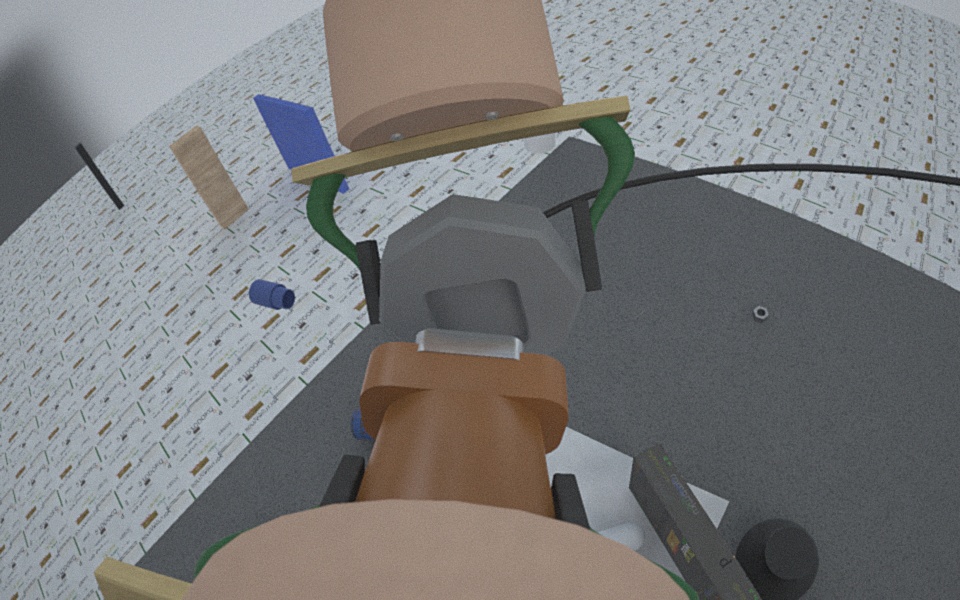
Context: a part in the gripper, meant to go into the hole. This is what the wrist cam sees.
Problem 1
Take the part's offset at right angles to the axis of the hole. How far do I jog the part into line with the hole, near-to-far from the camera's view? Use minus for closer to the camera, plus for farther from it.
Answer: +7 mm
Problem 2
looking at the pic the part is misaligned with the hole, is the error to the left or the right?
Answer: to the left
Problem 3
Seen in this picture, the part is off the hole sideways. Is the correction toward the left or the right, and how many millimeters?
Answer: Toward the right, 2 mm
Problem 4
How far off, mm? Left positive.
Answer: 2 mm
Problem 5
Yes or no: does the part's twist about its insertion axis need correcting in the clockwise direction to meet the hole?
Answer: No
